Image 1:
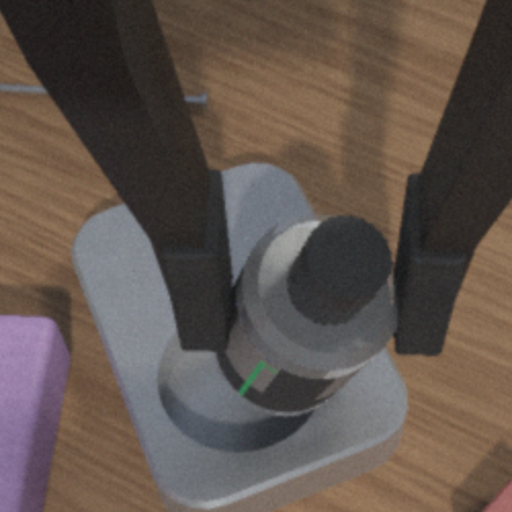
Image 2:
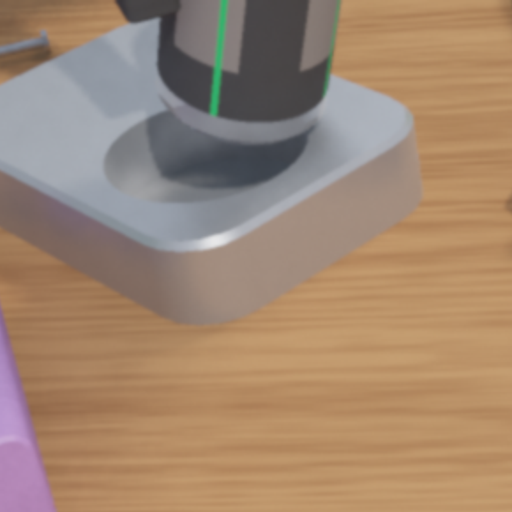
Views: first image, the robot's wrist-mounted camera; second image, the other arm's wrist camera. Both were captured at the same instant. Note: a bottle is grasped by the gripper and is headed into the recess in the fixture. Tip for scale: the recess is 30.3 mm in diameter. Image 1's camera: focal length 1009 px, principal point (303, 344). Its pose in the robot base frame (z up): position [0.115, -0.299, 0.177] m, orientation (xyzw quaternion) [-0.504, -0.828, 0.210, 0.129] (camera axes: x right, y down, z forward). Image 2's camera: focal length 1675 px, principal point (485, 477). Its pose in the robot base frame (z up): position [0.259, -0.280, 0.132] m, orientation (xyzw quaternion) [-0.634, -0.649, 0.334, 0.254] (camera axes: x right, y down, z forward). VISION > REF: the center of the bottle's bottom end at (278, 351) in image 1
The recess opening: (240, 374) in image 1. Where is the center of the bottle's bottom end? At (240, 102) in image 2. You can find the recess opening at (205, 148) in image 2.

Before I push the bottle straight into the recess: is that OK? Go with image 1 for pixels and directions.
Not yet. Swing the bottle's upper end 12 degrees left and 13 degrees to the far side, pivoting on its lower end. Shift the bottle 7.1 mm left and 2.0 mm to the near side. Then guide it straight in.
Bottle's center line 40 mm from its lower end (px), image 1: (336, 274)
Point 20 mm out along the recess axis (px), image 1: (234, 319)
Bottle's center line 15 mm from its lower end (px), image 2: (250, 12)
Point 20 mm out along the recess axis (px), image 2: (176, 20)
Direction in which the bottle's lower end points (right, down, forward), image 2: [-0.20, 0.68, 0.71]
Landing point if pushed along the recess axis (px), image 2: (245, 127)
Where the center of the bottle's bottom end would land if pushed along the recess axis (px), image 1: (279, 362)
